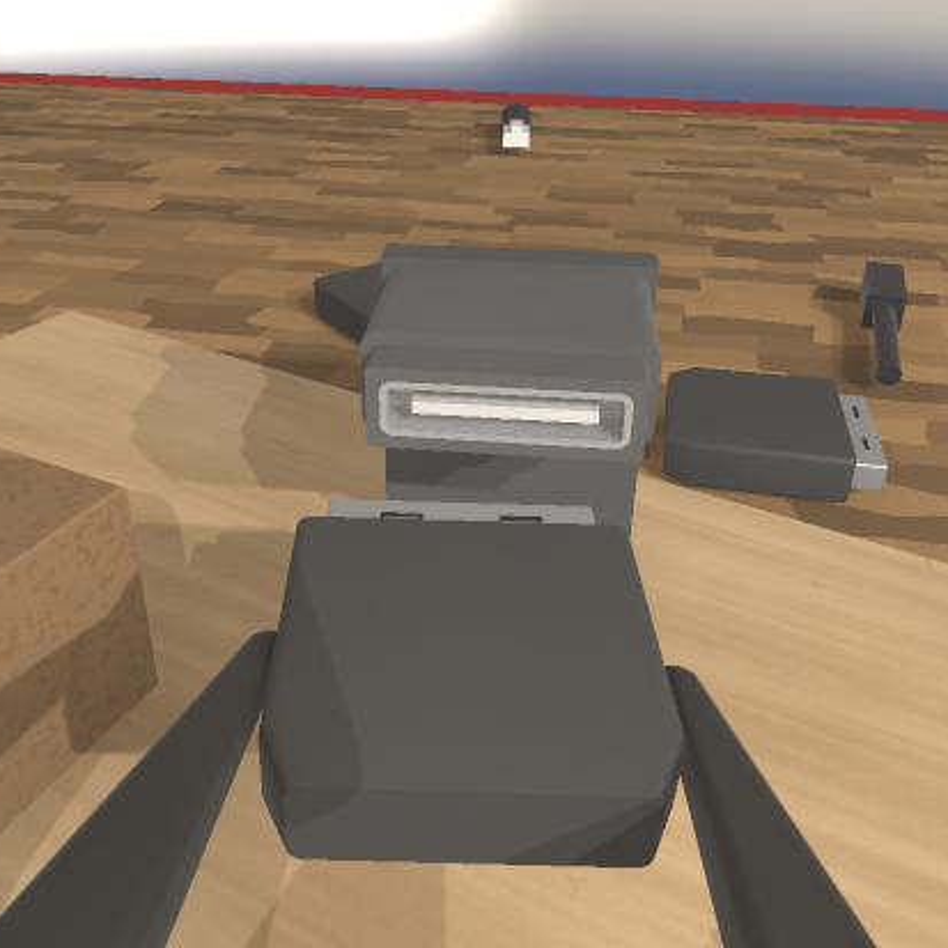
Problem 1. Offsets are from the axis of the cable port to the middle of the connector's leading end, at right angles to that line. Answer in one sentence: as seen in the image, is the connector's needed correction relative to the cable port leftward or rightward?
Its needed correction is rightward.
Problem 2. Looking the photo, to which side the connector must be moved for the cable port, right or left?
Right
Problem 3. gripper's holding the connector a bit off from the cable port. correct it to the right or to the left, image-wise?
to the right
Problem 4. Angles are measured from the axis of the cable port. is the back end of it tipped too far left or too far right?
right
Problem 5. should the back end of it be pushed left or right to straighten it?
left
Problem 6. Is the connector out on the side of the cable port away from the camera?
Yes
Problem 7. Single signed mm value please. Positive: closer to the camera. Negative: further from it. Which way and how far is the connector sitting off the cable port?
-5
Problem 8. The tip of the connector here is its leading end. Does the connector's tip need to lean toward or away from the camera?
It needs to lean away from the camera.
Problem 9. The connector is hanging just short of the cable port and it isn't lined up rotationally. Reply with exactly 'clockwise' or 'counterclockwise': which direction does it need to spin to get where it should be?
counterclockwise
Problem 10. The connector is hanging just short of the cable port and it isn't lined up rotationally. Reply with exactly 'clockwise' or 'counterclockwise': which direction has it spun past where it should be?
clockwise
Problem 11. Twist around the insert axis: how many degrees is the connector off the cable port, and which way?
2°, clockwise
